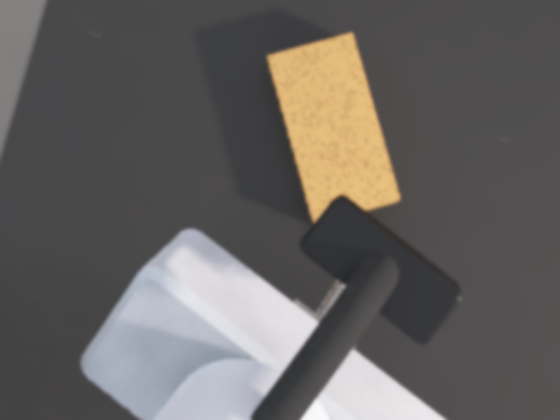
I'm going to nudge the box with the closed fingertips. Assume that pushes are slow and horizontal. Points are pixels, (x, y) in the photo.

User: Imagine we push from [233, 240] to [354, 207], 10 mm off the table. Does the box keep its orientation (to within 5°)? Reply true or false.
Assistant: false
